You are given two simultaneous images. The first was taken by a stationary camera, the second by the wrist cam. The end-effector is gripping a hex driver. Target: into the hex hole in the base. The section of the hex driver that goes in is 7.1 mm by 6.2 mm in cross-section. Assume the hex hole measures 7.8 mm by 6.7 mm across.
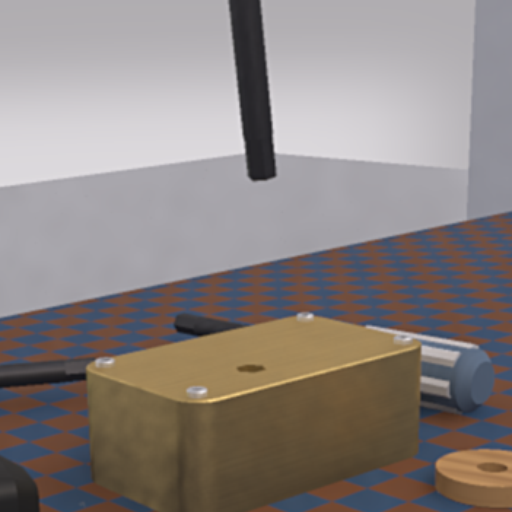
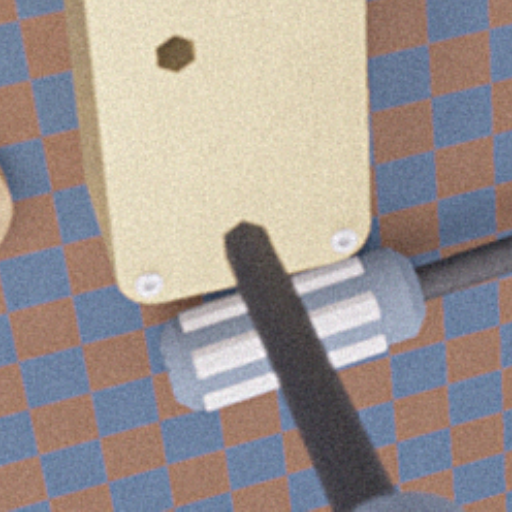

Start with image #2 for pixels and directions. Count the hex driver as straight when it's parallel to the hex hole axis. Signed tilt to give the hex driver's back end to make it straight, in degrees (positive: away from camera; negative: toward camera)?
+9°
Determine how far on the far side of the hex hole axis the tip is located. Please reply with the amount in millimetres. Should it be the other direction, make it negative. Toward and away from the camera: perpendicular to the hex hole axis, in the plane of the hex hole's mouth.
2.6
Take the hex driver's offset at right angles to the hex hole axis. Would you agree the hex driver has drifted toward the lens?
No
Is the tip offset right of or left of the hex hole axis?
Left
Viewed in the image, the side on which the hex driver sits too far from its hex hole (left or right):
Left
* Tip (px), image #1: [262, 177]
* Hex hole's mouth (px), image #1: [250, 368]
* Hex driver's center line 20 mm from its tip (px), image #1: [253, 92]
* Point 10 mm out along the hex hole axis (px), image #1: [250, 328]
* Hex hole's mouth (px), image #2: [175, 54]
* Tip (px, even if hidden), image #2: [244, 240]
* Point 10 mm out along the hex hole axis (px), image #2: [190, 86]
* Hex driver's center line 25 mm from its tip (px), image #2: [288, 335]
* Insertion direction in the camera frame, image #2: [-0.28, -0.42, 0.86]
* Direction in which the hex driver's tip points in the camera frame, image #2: [-0.24, -0.29, 0.93]
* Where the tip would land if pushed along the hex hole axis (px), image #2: [170, 71]
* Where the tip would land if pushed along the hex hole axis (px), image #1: [263, 367]
